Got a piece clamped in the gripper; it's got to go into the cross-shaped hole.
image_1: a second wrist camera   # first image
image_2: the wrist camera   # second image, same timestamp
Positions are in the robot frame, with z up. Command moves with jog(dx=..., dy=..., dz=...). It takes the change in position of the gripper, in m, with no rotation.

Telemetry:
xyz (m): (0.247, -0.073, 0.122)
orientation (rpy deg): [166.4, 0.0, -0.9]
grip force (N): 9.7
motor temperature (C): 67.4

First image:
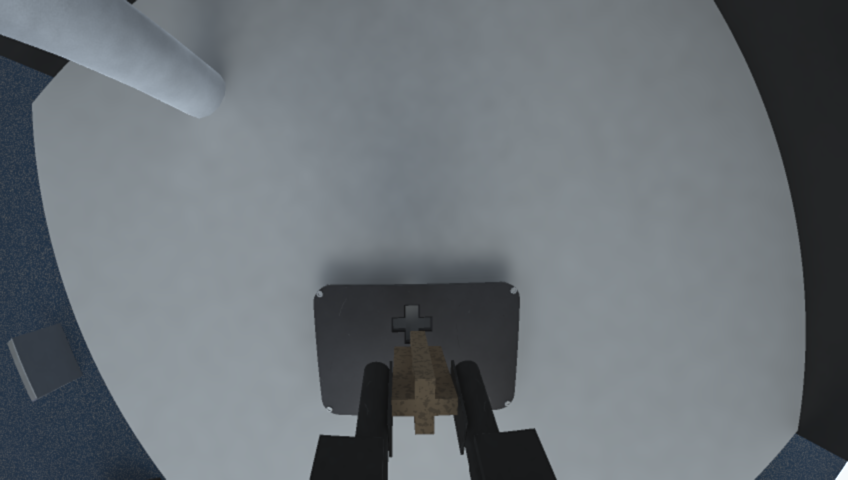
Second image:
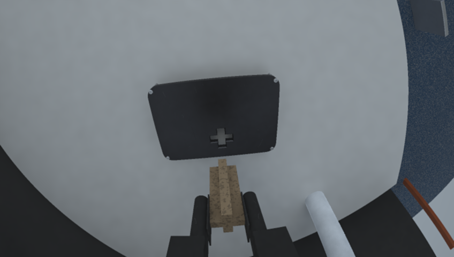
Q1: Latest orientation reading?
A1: [166.4, 0.0, -0.9]
